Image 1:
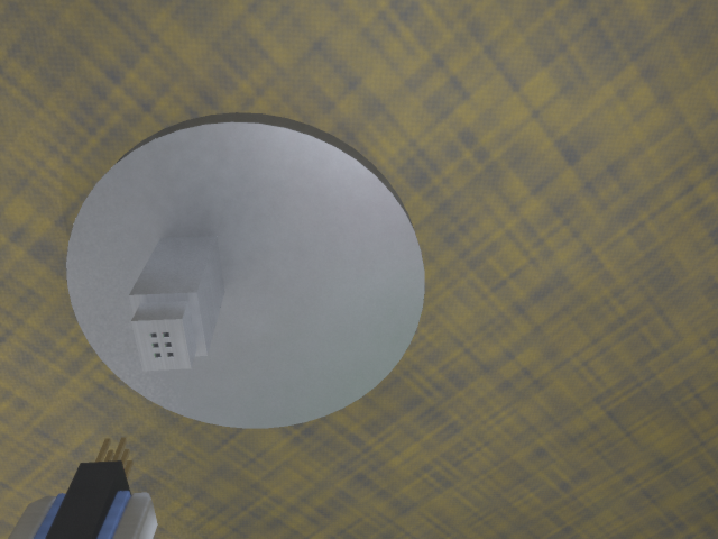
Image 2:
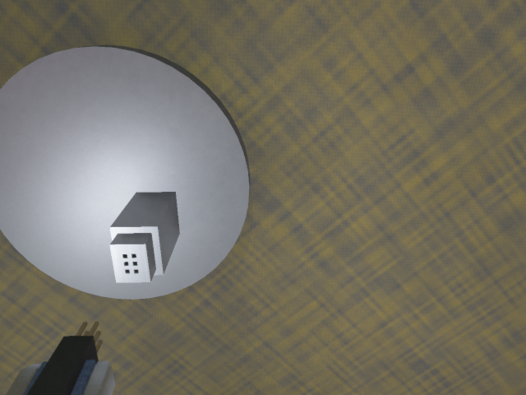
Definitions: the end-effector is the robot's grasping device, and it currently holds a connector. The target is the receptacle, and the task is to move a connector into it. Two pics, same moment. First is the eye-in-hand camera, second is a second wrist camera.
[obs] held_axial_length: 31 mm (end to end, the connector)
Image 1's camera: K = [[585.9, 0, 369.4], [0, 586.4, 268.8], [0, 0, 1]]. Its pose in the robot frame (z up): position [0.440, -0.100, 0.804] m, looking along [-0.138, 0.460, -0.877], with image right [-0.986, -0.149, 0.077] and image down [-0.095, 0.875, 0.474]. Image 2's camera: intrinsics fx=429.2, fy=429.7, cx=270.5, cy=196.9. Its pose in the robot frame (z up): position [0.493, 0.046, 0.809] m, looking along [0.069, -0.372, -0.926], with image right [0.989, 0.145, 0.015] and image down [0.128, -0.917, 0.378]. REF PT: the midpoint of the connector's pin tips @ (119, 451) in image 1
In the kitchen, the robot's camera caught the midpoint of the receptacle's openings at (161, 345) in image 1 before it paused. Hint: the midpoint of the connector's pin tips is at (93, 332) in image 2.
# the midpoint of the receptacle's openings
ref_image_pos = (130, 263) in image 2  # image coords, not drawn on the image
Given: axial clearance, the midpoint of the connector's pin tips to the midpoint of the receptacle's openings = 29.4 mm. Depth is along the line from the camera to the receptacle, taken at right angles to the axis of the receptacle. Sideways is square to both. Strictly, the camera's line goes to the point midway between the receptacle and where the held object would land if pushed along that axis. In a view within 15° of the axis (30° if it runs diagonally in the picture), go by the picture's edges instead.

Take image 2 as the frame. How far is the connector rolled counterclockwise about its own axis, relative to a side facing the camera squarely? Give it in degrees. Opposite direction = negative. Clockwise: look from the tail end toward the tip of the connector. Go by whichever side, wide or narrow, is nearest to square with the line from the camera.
31
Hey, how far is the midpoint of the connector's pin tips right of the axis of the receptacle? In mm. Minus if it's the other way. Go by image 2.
0
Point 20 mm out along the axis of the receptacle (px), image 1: (135, 411)
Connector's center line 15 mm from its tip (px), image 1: (87, 530)
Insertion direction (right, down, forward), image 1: [-0.08, -0.47, 0.88]
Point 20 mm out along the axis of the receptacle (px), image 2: (107, 306)
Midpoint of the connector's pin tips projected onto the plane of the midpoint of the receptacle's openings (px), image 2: (130, 263)
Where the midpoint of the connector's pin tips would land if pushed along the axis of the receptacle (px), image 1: (161, 345)
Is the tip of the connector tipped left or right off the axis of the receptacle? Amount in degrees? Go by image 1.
0°
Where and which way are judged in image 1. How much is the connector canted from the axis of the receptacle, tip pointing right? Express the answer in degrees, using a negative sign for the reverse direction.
0
